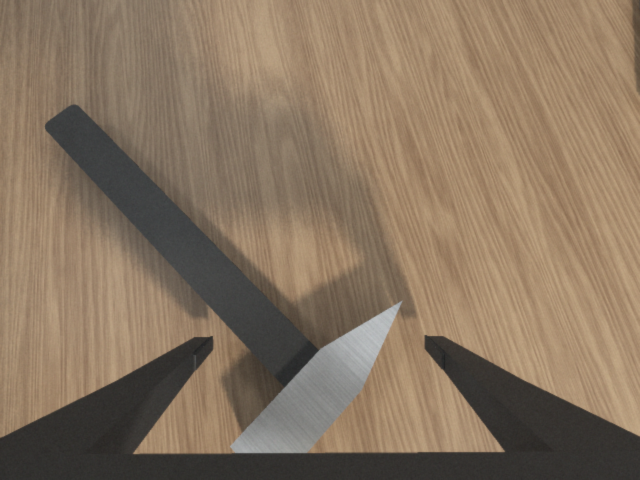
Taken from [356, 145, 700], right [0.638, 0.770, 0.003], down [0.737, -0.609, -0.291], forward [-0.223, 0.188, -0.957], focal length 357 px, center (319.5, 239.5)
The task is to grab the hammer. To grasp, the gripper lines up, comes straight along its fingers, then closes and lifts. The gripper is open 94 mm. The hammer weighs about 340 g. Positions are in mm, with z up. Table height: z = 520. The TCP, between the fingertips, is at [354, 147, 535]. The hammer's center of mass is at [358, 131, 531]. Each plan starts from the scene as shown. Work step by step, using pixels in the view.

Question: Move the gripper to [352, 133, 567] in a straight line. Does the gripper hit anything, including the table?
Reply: Path of the gripper's tip: [319, 342] to [285, 360]
Height above the table: 15 mm to 47 mm
Nothing is in the way.
Answer: No.

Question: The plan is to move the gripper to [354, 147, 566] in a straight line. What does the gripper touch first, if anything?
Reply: Path of the gripper's tip: [319, 342] to [319, 340]
Height above the table: 15 mm to 46 mm
Nothing is in the way.
Answer: Nothing
